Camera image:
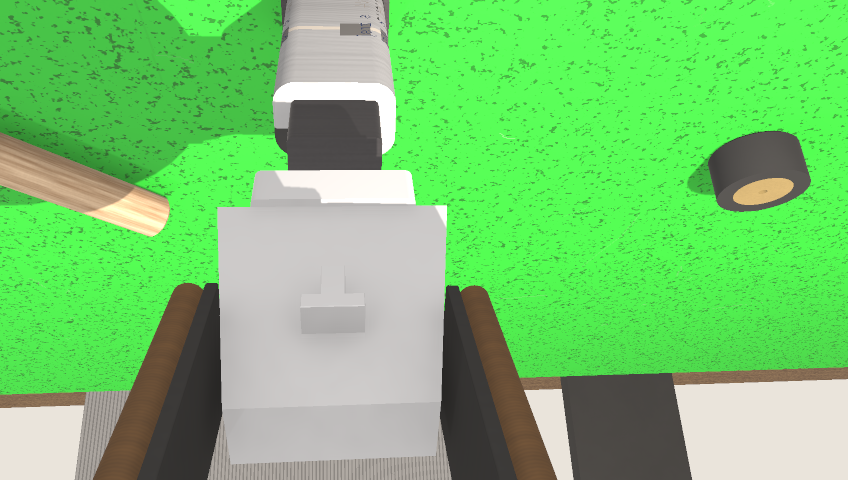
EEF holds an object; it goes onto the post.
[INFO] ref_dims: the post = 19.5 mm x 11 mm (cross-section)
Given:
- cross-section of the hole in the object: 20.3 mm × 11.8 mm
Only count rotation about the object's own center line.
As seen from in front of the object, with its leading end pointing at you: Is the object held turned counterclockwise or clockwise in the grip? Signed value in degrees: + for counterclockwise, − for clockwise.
-2
